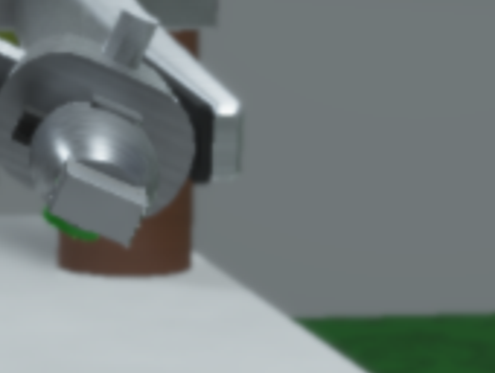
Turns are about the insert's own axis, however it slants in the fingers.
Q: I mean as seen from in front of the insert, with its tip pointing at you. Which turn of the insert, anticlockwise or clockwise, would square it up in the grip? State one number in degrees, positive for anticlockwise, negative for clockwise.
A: 23
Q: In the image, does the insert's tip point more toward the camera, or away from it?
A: Toward
